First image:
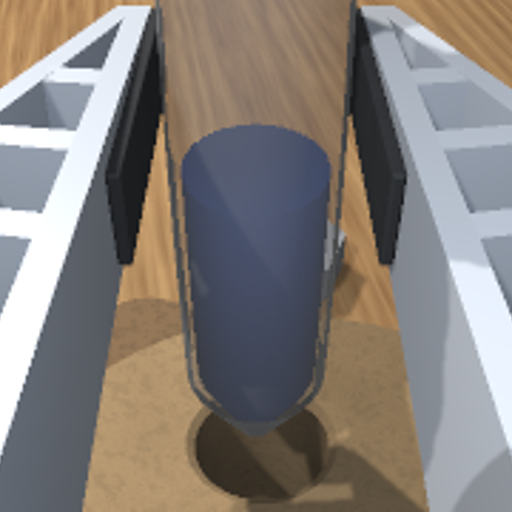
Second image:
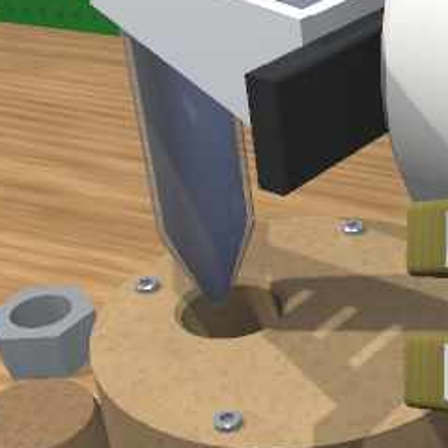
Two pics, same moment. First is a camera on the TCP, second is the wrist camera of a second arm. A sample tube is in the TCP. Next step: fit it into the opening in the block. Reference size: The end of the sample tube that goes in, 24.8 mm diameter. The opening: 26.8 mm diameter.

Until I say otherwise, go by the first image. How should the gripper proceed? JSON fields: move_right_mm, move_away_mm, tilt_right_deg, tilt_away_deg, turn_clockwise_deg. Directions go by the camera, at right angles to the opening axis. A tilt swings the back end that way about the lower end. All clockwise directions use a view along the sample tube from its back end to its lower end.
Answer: {"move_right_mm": 1.2, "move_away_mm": -3.5, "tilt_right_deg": 0, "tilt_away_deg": 0, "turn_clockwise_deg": 0}
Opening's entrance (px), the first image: (261, 442)
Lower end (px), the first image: (255, 424)
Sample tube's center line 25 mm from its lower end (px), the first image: (255, 360)
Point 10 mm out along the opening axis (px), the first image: (262, 419)
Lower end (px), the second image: (217, 299)
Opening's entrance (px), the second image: (231, 306)
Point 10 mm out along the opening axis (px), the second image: (226, 274)
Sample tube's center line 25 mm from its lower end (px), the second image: (204, 216)
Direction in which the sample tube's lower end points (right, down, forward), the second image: [0.04, 0.84, 0.54]
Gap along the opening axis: 2 mm
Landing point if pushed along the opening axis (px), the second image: (218, 304)
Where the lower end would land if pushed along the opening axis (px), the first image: (255, 428)

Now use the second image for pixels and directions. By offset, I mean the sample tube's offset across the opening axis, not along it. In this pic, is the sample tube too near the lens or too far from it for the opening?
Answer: Too far

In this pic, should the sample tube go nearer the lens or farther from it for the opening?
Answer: Nearer

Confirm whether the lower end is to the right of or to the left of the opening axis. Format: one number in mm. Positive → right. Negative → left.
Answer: -3
